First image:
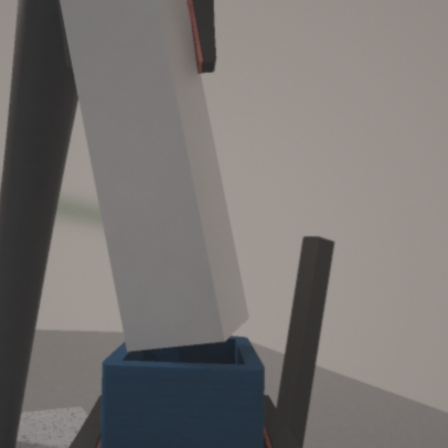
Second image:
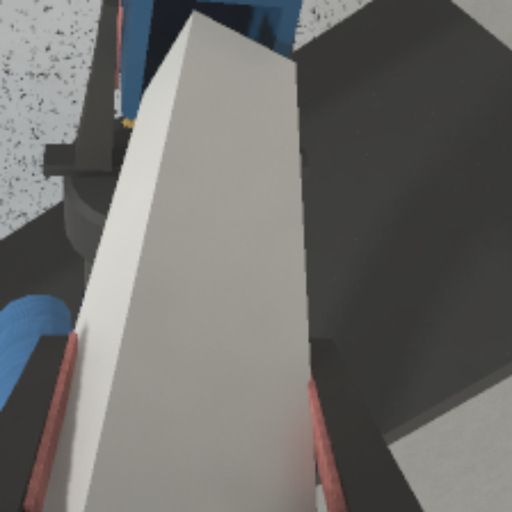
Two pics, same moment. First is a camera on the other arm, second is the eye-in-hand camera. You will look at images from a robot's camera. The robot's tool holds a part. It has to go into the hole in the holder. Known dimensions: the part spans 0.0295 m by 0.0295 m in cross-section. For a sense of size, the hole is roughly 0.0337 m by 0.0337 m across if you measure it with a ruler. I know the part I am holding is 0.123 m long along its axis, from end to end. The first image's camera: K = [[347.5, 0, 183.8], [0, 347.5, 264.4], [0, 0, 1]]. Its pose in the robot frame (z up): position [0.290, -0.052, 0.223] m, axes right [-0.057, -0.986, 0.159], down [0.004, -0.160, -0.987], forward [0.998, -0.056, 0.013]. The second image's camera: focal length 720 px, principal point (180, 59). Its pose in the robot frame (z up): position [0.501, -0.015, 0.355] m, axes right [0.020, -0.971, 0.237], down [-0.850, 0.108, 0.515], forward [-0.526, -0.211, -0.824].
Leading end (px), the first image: (192, 333)
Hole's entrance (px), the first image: (186, 348)
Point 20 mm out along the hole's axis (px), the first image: (187, 285)
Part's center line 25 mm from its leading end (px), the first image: (177, 254)
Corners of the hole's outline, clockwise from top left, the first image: (143, 336), (235, 338), (245, 364), (121, 360)
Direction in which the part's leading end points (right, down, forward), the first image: [0.19, 0.98, -0.02]
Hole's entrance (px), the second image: (209, 58)
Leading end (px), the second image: (217, 79)
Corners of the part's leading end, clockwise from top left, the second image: (194, 10), (295, 62), (238, 142), (143, 94)
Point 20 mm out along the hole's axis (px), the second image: (219, 101)
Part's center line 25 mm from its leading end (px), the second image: (209, 135)
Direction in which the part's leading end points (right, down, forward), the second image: [0.11, -0.50, 0.86]
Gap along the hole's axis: 5.2 mm
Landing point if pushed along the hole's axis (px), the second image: (214, 68)
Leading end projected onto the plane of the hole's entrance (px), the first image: (192, 350)

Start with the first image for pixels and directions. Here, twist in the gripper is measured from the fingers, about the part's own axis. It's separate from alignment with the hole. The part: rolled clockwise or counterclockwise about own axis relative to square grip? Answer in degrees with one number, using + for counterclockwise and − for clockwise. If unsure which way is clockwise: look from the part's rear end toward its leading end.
-27

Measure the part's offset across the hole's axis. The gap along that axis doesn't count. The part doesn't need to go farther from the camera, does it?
Yes, it does.

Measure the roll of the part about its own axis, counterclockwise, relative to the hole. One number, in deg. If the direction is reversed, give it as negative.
-19

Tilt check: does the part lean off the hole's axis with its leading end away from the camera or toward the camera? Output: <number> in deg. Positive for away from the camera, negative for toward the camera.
-1

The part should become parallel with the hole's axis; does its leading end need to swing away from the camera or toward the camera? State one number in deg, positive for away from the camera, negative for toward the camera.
1

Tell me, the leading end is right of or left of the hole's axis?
Right

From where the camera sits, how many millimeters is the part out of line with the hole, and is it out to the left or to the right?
1.9 mm, to the right
